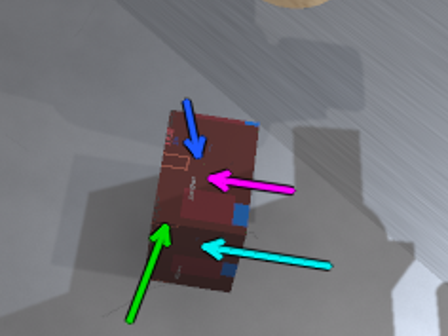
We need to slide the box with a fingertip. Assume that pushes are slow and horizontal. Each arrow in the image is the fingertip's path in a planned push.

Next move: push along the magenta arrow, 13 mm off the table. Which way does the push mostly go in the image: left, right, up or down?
left

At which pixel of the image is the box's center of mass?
[200, 202]

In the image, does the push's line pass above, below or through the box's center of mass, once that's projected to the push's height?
Above it

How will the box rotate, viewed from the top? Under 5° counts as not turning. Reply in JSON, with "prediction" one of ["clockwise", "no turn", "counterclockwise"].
{"prediction": "counterclockwise"}
